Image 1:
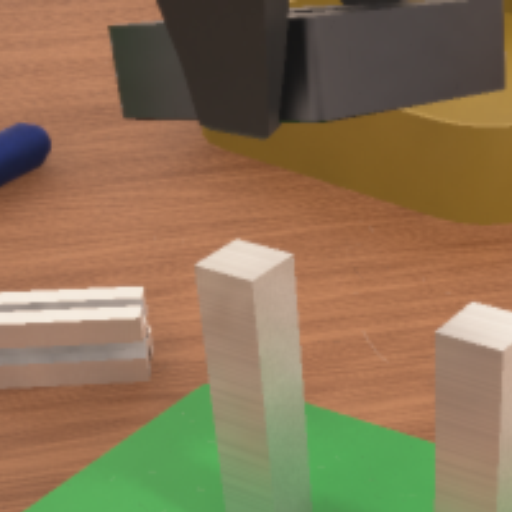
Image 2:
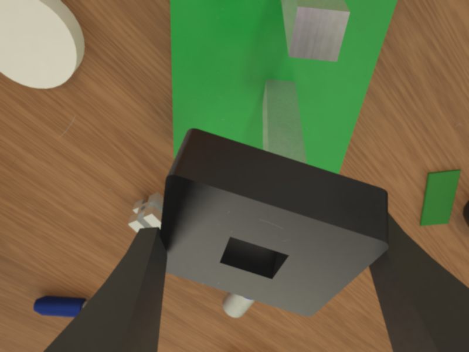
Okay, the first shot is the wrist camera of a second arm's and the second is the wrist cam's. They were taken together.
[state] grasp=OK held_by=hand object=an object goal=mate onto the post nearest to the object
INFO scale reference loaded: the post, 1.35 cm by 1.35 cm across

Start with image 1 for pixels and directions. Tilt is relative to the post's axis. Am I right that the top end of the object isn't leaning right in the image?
Yes
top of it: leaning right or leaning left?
left
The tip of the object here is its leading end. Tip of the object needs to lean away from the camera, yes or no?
Yes
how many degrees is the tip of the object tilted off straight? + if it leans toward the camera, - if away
+14°
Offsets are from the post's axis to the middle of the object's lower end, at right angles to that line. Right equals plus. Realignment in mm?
-15 mm
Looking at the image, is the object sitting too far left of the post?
No
